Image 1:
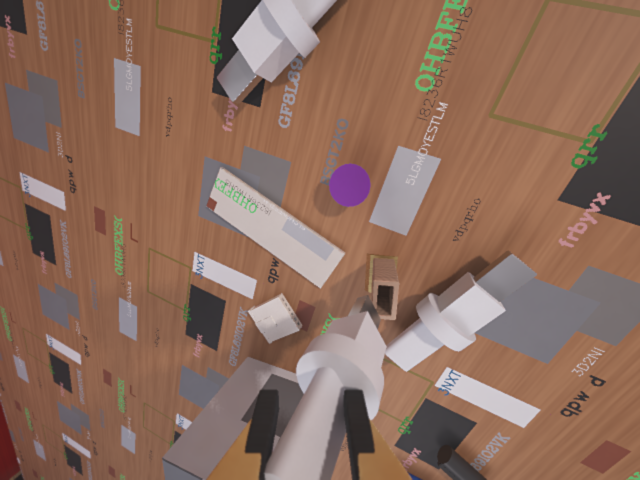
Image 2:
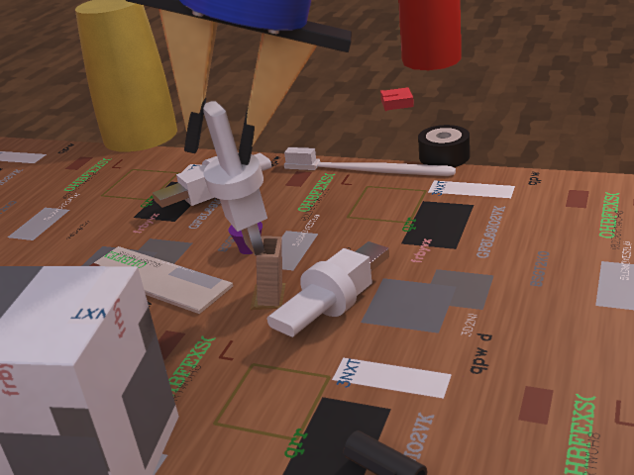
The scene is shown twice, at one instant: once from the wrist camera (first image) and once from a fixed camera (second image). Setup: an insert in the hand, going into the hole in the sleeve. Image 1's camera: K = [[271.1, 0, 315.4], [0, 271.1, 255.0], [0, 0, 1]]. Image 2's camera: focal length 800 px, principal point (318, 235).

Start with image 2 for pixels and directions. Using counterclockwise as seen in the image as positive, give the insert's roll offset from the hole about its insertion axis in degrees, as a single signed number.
29

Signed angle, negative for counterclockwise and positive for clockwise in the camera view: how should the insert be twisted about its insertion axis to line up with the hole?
29°

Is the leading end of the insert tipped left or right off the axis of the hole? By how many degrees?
Right, 12°

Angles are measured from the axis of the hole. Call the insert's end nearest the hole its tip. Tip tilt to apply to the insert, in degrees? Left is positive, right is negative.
+12°

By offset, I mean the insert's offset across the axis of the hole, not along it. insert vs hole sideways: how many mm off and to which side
7.7 mm, left

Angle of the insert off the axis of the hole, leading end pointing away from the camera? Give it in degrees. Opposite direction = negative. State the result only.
+3

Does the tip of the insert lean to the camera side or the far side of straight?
It leans to the far side, by 3°.

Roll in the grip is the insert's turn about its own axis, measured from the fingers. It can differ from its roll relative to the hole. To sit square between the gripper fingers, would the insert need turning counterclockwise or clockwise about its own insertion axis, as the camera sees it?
Clockwise

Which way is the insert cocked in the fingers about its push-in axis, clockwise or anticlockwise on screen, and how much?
anticlockwise, 31°

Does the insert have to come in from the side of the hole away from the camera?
No
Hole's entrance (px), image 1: (384, 300)
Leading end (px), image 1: (369, 308)
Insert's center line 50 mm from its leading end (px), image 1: (336, 385)
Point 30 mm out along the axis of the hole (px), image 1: (387, 337)
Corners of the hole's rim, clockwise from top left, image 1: (378, 285), (394, 286), (391, 316), (375, 314)
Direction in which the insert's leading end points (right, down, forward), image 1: [0.39, -0.37, 0.84]
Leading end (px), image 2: (255, 247)
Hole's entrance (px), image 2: (269, 245)
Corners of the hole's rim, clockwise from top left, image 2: (264, 237), (277, 238), (274, 254), (260, 253)
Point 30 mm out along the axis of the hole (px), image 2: (268, 198)
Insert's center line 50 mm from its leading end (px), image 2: (232, 170)
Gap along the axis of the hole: 1.0 mm
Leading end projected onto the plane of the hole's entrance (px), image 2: (255, 249)
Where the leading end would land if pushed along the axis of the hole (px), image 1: (369, 307)
